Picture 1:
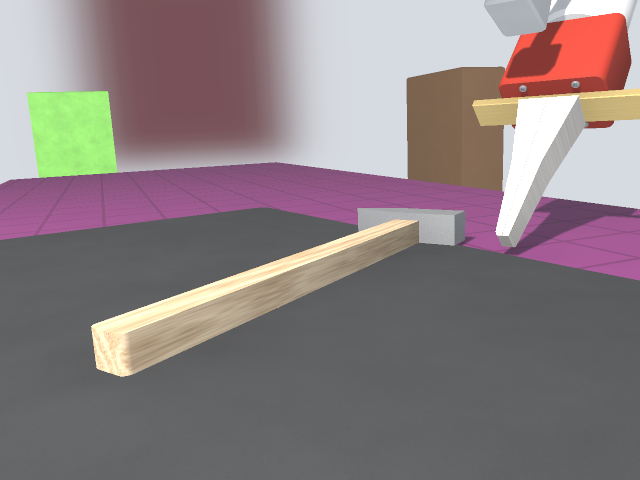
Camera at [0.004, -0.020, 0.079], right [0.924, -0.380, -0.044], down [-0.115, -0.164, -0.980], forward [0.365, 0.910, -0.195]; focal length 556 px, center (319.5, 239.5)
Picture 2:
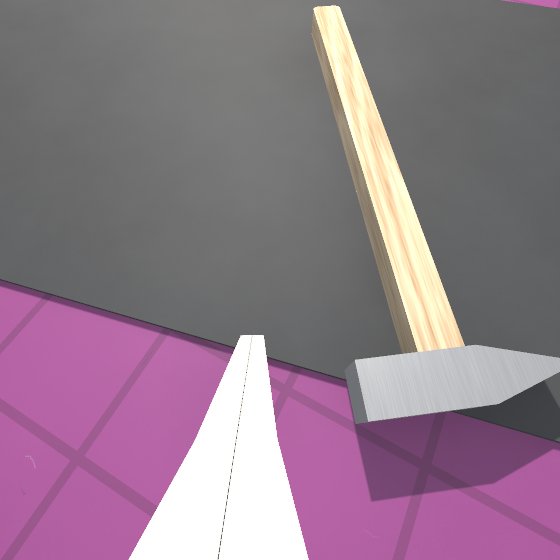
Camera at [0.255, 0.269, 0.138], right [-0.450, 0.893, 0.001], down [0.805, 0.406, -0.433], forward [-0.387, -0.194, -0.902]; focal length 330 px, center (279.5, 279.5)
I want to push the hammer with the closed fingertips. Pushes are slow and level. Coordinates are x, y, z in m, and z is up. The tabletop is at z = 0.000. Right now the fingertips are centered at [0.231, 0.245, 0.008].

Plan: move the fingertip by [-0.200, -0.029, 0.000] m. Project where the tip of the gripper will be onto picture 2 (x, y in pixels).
[361, 56]

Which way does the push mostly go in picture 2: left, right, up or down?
up

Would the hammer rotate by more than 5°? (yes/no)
yes

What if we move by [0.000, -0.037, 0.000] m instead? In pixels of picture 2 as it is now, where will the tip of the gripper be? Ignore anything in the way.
[176, 310]

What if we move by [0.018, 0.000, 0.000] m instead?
[229, 392]
